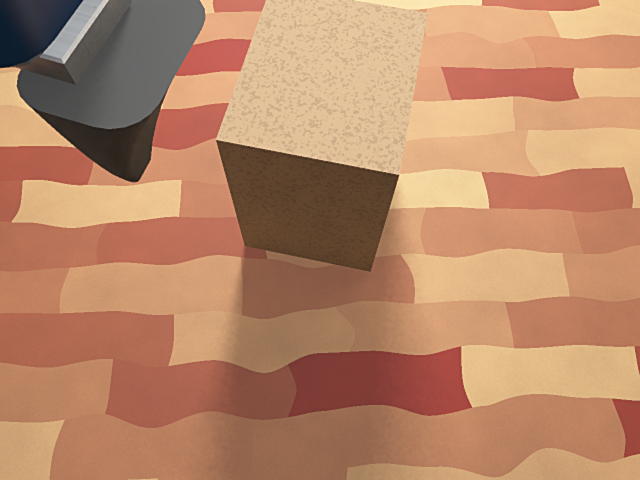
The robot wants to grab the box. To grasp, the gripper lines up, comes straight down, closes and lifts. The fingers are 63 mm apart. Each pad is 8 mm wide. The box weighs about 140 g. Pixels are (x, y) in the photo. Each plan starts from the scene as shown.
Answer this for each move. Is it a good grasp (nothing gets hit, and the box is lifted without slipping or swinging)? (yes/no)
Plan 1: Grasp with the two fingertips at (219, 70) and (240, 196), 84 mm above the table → no
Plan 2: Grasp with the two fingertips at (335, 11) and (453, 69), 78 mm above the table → no
